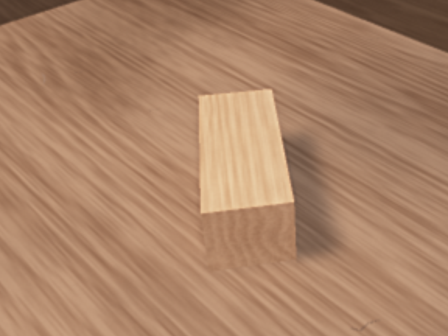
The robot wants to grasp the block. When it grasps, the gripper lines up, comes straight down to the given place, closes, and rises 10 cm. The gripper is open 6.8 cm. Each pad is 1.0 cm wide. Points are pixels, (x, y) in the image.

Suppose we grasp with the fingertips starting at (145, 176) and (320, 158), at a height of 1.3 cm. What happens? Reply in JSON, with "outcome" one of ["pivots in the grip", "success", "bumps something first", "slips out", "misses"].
{"outcome": "success"}
